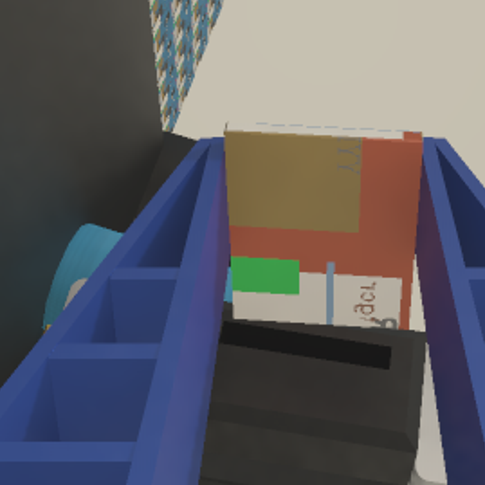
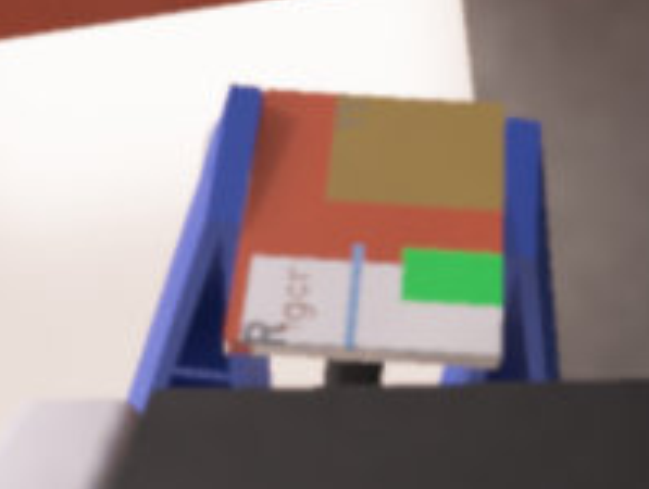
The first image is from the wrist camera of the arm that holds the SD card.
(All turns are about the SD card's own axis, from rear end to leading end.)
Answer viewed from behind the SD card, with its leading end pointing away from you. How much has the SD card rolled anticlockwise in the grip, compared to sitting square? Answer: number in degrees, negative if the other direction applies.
-4
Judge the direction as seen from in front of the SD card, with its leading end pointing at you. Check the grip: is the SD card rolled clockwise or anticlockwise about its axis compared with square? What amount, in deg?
4° anticlockwise
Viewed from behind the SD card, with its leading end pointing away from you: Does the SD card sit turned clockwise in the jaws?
Yes
